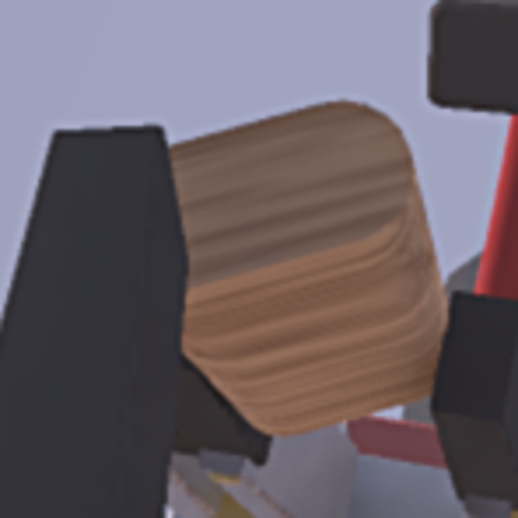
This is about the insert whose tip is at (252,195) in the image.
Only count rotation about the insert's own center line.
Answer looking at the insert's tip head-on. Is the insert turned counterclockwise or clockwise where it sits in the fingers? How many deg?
26° counterclockwise
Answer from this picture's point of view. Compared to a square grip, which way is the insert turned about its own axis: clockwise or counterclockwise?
Counterclockwise
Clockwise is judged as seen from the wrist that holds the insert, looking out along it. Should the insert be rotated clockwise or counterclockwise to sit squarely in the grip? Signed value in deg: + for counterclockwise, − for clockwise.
26
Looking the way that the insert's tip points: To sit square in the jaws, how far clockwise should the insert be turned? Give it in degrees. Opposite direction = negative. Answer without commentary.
-26
